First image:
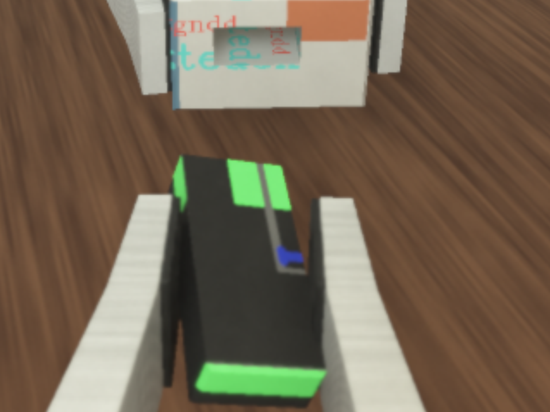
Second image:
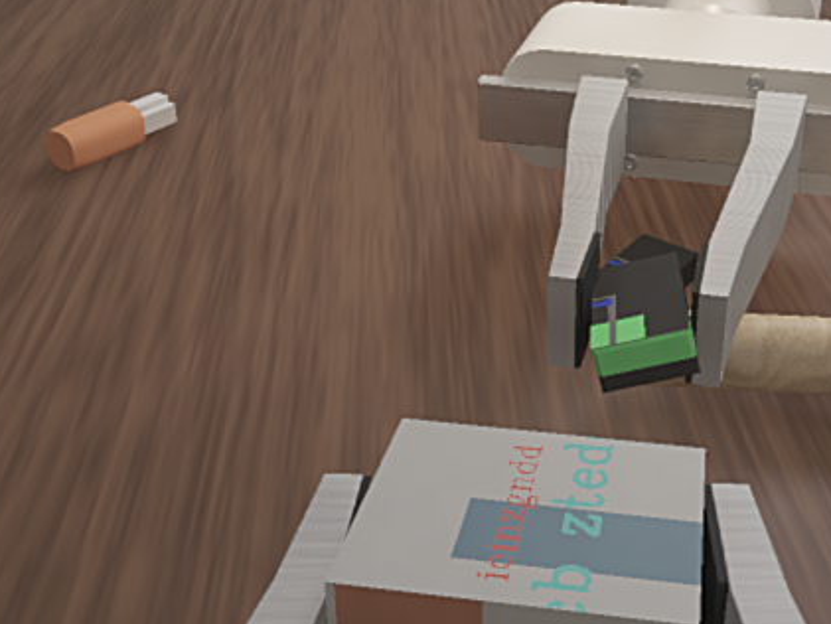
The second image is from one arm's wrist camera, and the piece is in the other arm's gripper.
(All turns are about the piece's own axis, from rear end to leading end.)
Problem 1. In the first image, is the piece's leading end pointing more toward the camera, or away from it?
away
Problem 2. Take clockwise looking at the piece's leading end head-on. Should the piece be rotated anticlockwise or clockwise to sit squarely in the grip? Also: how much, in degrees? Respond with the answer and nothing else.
clockwise, 16.9°
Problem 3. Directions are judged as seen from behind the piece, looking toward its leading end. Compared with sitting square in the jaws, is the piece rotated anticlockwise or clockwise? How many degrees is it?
clockwise, 16.9°
